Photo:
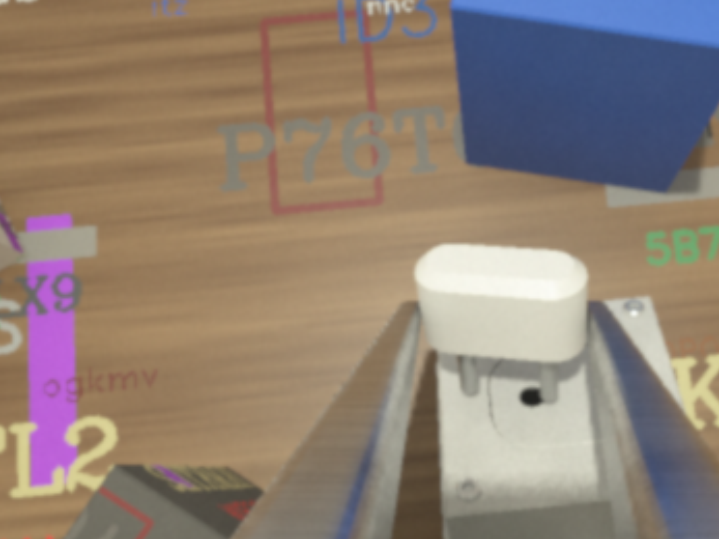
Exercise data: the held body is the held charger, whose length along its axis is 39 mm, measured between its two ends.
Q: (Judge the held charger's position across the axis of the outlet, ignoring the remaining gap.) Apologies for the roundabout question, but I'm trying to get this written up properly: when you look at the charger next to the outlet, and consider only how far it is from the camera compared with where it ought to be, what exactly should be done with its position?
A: Move it farther from the camera

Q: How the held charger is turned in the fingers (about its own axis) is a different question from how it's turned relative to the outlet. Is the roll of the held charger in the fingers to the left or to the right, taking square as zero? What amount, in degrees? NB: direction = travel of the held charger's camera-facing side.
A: Left, 10.0°

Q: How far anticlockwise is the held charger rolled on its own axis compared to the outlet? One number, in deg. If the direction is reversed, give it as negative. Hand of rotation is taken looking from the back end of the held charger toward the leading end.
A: -14.9

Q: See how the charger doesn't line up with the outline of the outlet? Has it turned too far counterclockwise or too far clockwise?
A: clockwise

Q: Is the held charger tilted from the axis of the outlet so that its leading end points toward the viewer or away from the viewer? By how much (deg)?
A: 0.0°

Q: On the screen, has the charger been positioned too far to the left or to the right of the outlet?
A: It has been positioned too far to the left.

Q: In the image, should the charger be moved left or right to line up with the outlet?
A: Right

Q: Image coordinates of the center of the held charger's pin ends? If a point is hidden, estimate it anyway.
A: (509, 392)

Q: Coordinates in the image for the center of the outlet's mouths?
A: (571, 392)

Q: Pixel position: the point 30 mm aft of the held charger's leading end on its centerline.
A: (502, 296)

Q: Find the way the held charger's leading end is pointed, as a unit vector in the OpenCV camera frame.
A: [0.06, 0.72, 0.69]

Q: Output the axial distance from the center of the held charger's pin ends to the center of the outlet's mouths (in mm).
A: 3.5 mm

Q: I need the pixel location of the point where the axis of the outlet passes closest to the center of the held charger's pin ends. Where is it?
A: (571, 382)

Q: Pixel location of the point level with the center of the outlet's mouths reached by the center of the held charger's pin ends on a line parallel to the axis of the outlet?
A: (510, 402)

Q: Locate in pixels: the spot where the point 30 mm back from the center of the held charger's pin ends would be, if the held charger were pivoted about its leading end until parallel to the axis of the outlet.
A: (502, 296)
